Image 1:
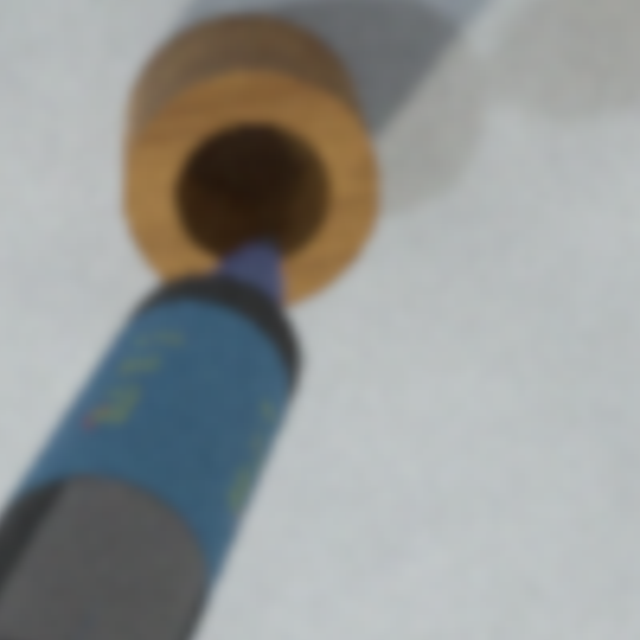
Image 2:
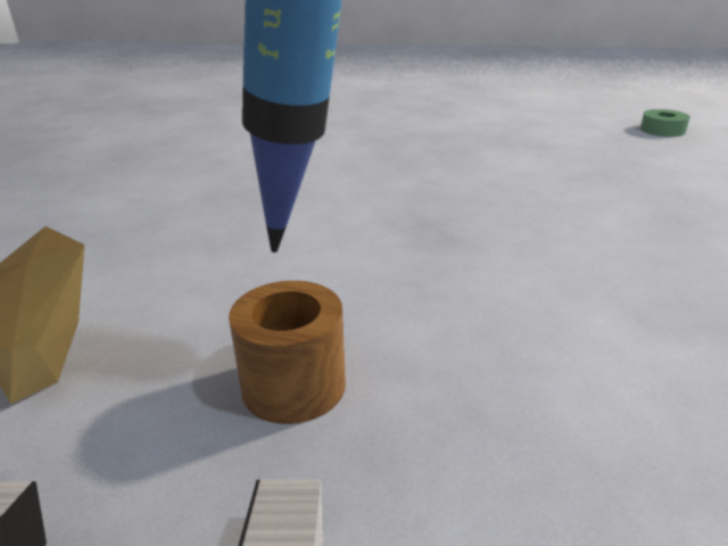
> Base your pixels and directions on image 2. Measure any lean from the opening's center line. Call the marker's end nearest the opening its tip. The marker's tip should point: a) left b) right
b
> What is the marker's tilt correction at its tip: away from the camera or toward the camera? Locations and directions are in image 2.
The tip needs 10° toward the camera.
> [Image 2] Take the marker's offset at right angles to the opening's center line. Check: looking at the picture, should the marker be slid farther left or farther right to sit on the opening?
Farther right
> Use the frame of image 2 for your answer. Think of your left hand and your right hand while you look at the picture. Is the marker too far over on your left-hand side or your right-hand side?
It's too far over on the left-hand side.
